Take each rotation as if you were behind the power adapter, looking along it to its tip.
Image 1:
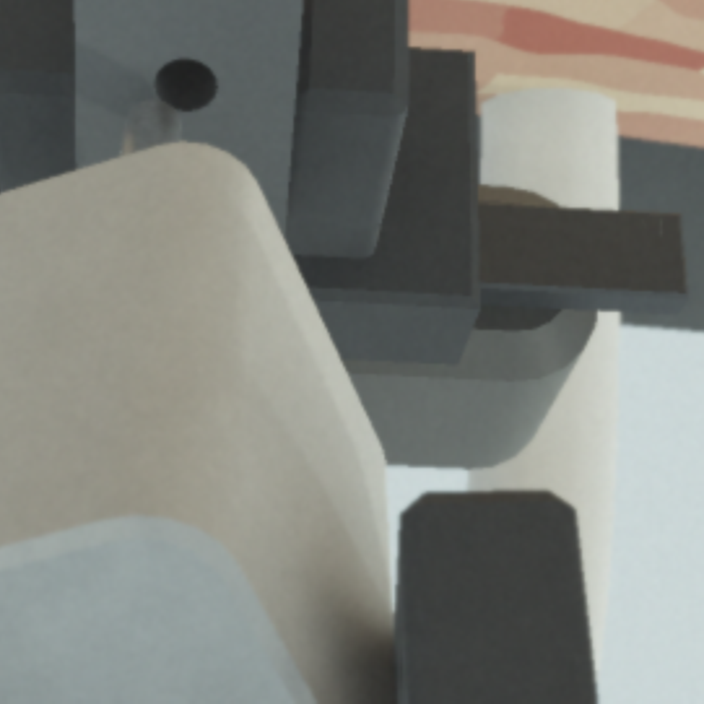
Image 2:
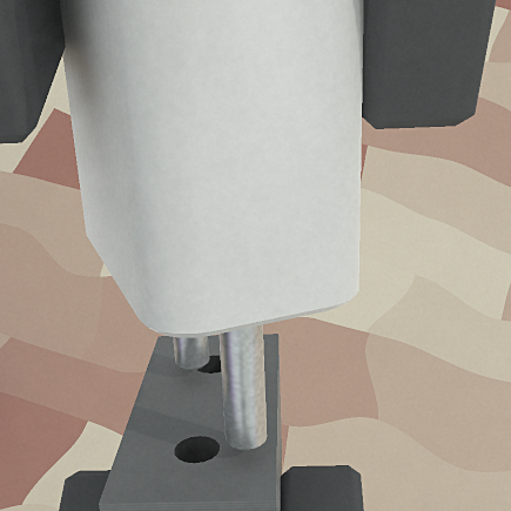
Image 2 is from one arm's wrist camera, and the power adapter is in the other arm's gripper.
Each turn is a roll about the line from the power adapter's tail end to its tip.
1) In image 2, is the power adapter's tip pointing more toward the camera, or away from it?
away
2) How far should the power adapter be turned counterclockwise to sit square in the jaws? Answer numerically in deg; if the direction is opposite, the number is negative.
-19
